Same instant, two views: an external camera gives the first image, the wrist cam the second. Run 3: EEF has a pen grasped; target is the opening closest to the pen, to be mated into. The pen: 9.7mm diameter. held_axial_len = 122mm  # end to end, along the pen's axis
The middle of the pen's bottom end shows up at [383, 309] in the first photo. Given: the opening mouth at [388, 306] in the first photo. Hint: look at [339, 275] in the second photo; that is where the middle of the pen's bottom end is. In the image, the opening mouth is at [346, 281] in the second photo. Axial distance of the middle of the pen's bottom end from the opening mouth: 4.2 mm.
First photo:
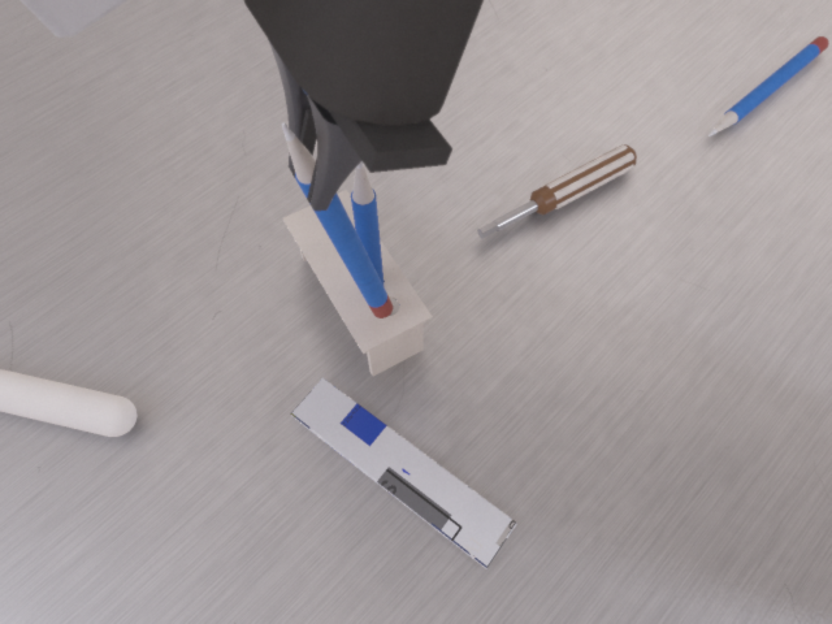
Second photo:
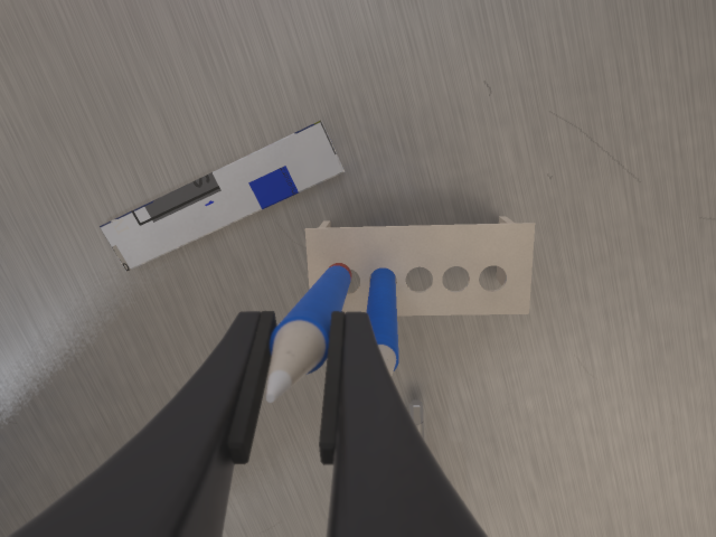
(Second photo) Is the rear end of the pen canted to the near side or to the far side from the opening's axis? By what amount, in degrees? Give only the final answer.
Near side, 10.8 degrees
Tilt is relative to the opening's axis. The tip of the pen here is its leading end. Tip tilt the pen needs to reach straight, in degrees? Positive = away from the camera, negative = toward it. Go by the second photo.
-10.8°
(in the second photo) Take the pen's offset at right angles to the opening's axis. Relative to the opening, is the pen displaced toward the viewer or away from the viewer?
Toward the viewer
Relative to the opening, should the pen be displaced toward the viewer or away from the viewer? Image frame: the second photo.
Away from the viewer
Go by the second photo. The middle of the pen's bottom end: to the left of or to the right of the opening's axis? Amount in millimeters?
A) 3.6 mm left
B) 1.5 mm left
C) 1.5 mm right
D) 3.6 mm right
A
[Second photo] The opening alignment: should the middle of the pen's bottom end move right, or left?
Right
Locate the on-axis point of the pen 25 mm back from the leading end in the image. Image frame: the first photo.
[369, 283]
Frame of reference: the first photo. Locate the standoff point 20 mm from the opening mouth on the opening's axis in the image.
[386, 283]
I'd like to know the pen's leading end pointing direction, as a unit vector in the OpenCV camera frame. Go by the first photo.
[0.19, 0.43, 0.89]
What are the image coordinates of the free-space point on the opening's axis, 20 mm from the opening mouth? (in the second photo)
[341, 299]
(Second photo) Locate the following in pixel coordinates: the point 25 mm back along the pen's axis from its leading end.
[334, 284]
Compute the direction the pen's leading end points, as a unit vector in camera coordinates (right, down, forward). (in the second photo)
[0.00, -0.09, 1.00]
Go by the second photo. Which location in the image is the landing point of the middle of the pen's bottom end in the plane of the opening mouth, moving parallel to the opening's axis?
[340, 272]
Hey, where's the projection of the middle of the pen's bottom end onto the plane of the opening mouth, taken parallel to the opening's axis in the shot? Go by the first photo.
[383, 313]
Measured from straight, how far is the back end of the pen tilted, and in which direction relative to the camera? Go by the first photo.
1.9°, toward the camera
